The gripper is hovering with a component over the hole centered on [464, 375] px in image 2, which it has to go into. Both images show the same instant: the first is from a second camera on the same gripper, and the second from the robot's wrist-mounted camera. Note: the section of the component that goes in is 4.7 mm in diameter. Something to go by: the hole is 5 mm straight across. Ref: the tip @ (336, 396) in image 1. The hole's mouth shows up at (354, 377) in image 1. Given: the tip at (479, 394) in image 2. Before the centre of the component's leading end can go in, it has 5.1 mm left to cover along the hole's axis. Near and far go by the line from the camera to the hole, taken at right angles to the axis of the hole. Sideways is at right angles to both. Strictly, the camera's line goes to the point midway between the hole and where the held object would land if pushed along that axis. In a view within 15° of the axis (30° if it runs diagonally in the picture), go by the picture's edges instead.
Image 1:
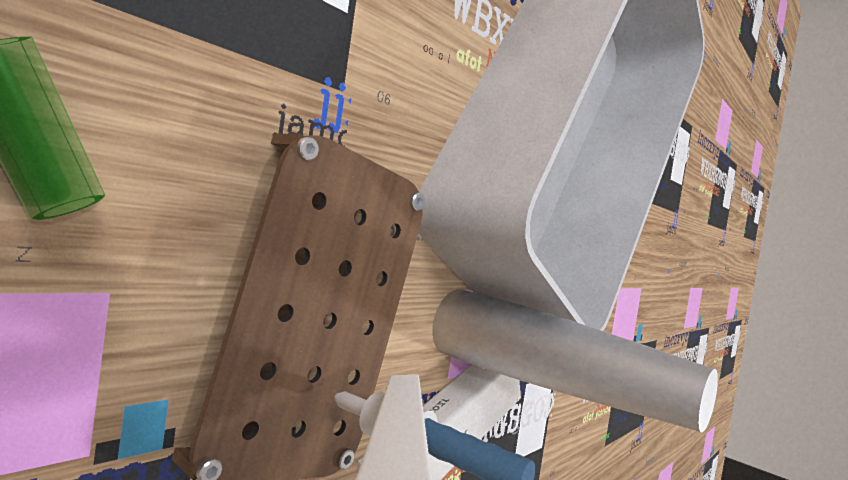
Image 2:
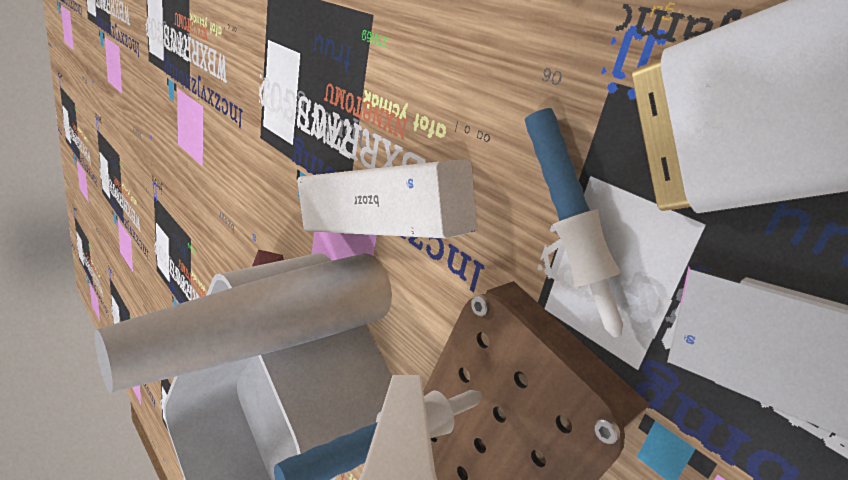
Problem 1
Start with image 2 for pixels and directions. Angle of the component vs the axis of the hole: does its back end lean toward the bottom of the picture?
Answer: no
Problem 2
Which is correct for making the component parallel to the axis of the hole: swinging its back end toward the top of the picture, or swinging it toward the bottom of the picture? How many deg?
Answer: 4 degrees down
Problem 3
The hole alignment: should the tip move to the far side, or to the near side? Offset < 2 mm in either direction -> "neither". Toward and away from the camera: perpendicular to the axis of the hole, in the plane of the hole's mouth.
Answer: far side
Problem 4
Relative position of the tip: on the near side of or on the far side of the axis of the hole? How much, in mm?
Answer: 8.2 mm to the near side
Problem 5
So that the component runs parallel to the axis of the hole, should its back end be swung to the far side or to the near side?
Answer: near side
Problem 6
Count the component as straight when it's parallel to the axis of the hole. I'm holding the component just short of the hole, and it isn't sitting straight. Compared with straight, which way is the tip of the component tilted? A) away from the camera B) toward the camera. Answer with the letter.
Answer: B
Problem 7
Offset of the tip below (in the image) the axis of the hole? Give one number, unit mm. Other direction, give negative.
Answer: 7.2
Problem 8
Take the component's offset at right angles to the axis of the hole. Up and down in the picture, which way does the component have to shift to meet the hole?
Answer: Up
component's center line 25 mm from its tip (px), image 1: (402, 424)
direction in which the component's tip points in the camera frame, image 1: [-0.80, -0.12, 0.59]
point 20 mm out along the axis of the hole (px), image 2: (417, 398)
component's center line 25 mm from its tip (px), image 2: (411, 424)
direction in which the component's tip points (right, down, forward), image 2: [0.80, -0.14, 0.59]
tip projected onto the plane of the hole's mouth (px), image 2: (490, 388)
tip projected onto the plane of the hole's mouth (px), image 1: (326, 391)
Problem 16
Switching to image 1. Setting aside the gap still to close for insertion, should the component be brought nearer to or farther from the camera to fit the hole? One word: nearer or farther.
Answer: farther
